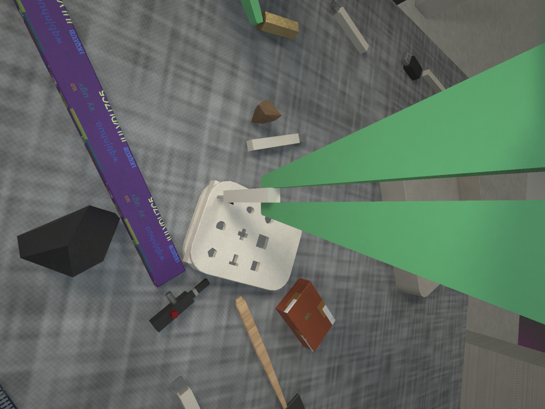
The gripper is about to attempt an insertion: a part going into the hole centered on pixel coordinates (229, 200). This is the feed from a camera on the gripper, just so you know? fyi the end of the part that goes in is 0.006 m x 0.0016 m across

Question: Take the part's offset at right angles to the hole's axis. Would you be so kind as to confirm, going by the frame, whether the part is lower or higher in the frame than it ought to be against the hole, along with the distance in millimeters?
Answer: Higher, 3 mm
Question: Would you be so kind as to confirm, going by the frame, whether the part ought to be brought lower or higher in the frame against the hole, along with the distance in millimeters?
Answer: Lower, 3 mm
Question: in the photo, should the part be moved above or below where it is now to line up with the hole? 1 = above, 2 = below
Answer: 2
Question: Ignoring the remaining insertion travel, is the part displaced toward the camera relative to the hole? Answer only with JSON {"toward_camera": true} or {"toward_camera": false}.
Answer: {"toward_camera": true}
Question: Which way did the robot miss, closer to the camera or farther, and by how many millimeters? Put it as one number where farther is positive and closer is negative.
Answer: -6 mm
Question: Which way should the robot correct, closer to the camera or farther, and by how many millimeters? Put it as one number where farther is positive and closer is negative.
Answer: +6 mm
